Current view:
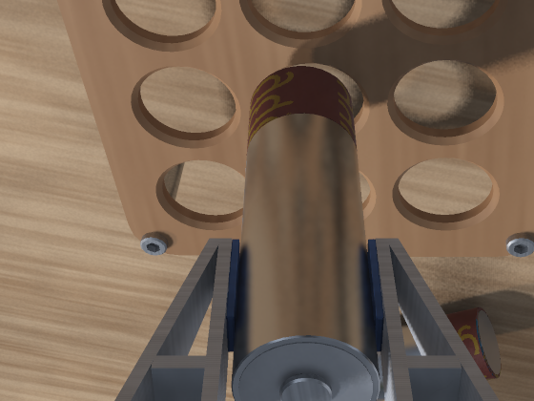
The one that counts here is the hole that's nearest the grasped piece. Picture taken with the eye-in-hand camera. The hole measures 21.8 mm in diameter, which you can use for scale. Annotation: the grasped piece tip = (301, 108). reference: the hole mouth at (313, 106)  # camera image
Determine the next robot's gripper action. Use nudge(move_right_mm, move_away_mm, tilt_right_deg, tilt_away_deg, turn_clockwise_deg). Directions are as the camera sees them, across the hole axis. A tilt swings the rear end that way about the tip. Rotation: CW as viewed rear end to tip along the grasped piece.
nudge(2.4, 5.7, -5, 8, 0)
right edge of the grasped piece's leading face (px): (351, 112)
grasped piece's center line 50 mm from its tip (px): (304, 286)
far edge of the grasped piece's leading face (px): (297, 149)
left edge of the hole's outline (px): (262, 100)
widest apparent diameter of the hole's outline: 101 px
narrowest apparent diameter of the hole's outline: 75 px
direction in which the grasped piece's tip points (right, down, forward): [0.00, -0.52, 0.86]
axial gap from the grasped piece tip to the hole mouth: 7 mm
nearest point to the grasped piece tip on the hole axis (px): (310, 130)
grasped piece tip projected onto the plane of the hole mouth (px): (304, 85)
